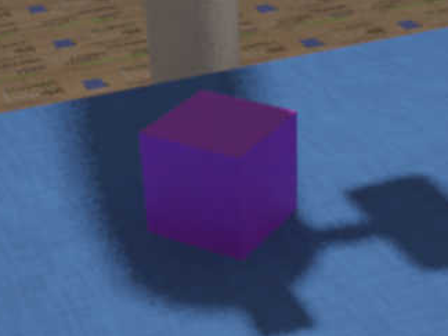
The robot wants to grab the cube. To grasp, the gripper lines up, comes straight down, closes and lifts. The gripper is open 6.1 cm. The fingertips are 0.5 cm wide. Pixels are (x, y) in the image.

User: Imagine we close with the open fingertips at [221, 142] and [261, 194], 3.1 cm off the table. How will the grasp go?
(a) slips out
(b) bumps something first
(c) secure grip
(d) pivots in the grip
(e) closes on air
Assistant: b
